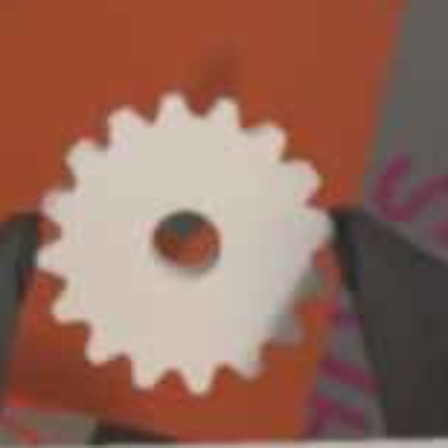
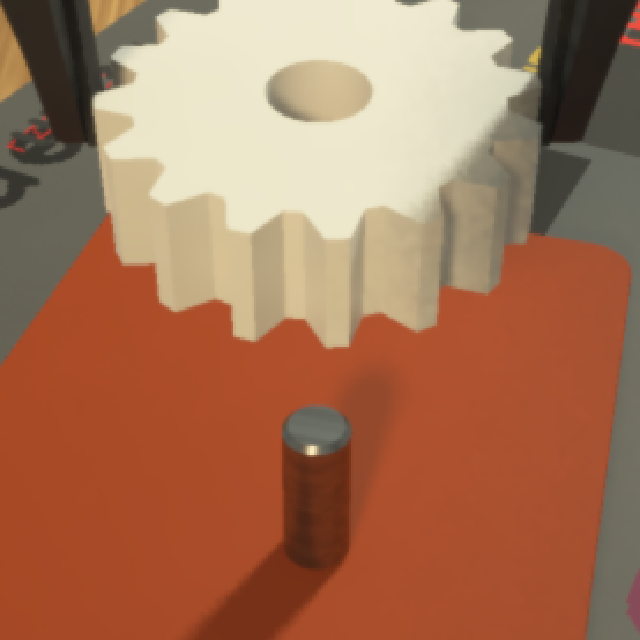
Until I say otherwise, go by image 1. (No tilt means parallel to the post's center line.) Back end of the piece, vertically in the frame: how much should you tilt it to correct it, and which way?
5.6°, up
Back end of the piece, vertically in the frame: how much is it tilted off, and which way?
5.6°, down
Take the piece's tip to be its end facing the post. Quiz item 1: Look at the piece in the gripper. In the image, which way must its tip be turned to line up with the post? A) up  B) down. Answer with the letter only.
B
